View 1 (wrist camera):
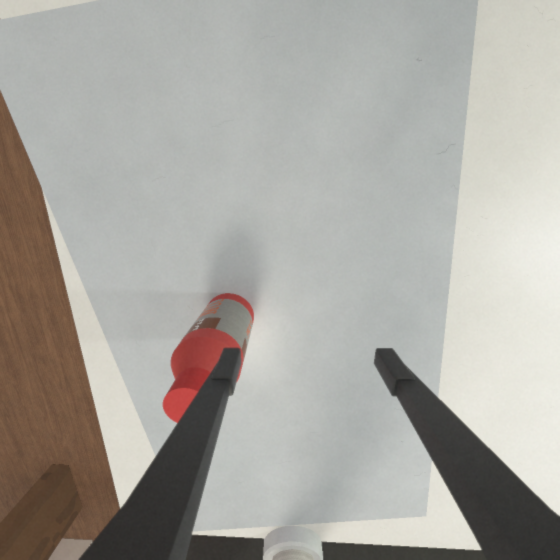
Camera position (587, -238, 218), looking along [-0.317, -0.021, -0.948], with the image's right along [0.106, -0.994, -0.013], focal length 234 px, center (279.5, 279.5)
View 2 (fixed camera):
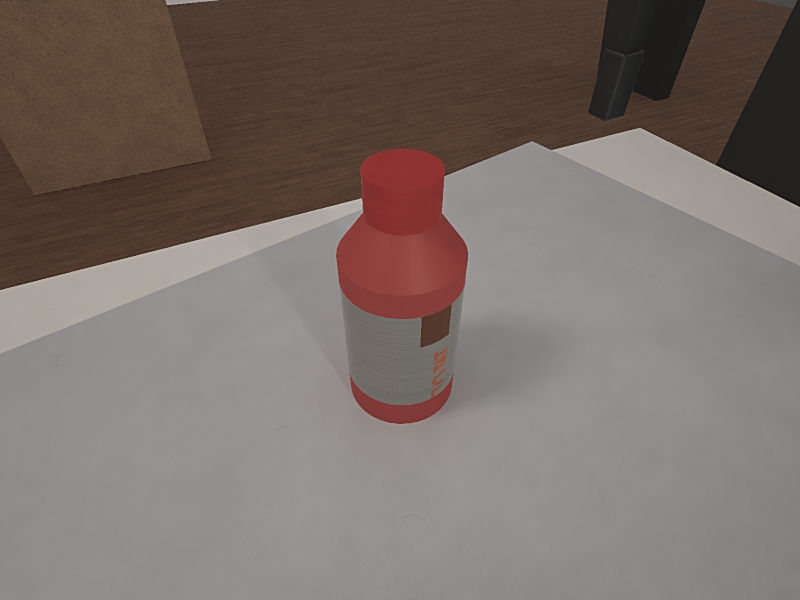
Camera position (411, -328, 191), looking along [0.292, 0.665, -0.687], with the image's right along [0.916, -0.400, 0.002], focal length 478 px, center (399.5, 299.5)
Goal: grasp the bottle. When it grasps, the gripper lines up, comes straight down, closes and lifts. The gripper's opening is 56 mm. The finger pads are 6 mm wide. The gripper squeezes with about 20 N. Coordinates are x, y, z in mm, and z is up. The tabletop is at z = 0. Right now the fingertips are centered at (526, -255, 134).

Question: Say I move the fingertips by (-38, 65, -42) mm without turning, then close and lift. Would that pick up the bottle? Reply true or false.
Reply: false

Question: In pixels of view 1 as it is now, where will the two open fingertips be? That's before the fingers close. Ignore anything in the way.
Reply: (147, 355) and (234, 355)

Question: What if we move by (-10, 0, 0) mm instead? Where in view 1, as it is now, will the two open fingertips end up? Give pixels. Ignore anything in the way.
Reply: (240, 375) and (368, 375)

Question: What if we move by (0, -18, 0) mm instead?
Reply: (283, 359) and (416, 359)

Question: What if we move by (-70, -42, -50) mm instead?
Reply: (306, 399) and (384, 400)

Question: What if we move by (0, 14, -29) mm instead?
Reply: (223, 319) and (328, 319)

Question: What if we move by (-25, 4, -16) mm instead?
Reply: (236, 375) and (343, 375)

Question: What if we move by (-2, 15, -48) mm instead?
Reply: (230, 308) and (321, 308)

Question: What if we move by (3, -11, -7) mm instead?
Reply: (267, 342) and (393, 342)

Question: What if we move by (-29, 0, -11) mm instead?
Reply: (241, 390) and (352, 390)
